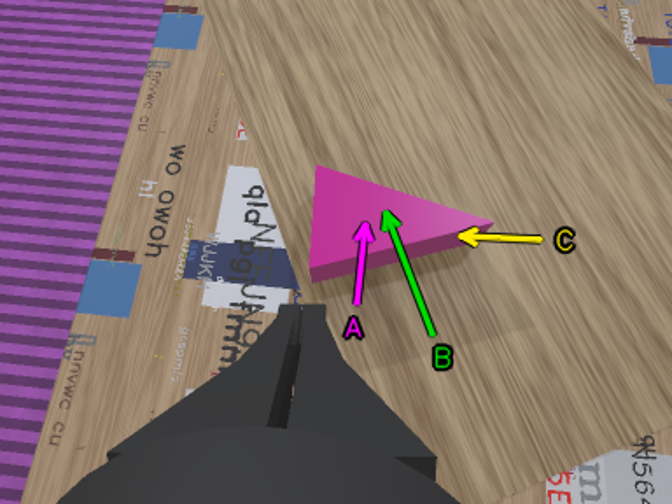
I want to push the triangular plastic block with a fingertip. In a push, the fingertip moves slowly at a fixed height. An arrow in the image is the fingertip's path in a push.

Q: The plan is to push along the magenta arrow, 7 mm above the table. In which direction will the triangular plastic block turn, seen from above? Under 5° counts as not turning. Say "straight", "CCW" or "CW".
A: CW
